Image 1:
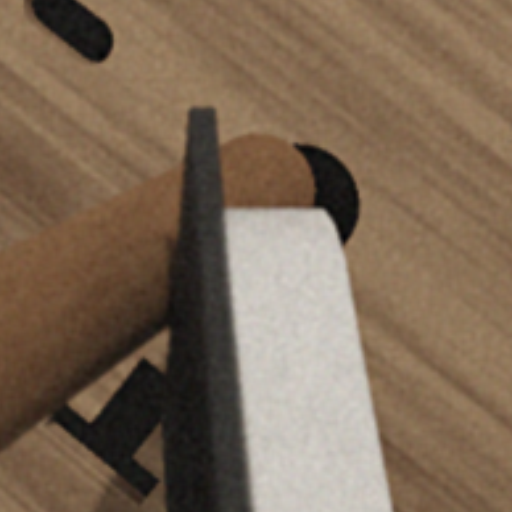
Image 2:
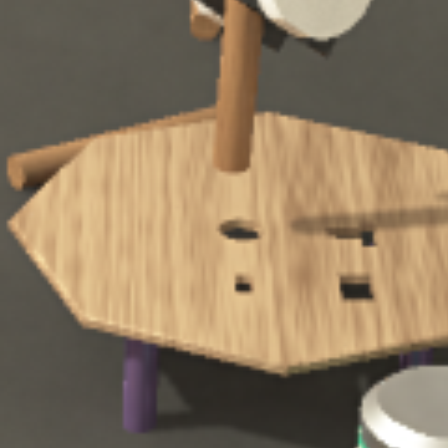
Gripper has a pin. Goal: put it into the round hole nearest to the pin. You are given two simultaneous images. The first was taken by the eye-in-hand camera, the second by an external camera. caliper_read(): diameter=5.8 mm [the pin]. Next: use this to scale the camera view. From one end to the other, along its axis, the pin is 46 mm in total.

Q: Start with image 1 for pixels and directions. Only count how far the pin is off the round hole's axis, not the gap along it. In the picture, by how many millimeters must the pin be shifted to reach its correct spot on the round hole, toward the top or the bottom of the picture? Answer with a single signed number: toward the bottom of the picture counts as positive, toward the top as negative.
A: +2.7 mm
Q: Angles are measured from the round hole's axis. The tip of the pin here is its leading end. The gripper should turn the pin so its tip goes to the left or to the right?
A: So the tip goes to the left.
